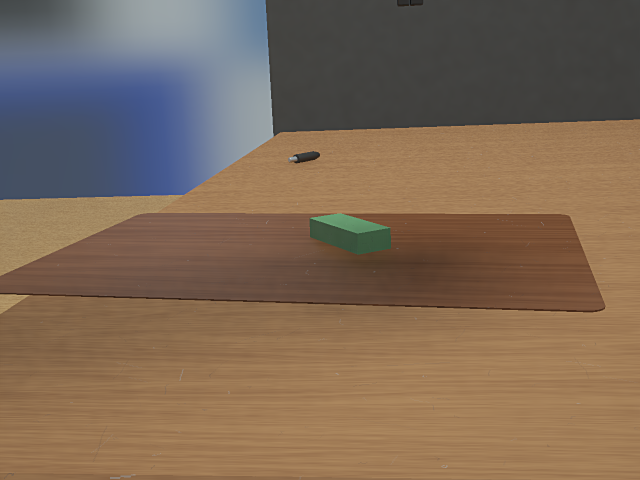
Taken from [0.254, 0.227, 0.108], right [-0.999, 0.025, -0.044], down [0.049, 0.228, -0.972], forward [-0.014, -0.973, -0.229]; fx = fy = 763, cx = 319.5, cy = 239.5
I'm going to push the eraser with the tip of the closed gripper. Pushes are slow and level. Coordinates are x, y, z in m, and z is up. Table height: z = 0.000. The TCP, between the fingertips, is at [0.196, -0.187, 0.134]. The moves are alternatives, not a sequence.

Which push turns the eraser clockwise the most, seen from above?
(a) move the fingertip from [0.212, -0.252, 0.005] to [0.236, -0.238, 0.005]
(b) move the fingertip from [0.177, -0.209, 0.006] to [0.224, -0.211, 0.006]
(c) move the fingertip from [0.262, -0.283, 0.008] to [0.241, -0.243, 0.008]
(b)

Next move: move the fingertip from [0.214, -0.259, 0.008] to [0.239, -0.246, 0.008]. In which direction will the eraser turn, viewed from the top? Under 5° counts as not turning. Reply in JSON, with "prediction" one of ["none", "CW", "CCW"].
{"prediction": "CCW"}

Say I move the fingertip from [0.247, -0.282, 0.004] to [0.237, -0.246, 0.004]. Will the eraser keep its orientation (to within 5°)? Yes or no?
Yes

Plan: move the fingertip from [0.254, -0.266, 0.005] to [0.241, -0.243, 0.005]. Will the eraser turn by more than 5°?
No.

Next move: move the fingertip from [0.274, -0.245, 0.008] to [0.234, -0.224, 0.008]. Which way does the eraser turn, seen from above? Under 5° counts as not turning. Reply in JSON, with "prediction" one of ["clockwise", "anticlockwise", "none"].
{"prediction": "clockwise"}

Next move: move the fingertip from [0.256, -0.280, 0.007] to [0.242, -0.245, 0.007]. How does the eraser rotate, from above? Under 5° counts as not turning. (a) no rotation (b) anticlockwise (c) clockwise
a

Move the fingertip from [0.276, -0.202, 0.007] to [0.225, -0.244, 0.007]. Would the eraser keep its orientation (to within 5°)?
No.

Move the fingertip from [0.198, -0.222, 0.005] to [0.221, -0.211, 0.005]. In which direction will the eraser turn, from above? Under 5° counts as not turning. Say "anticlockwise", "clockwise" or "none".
clockwise
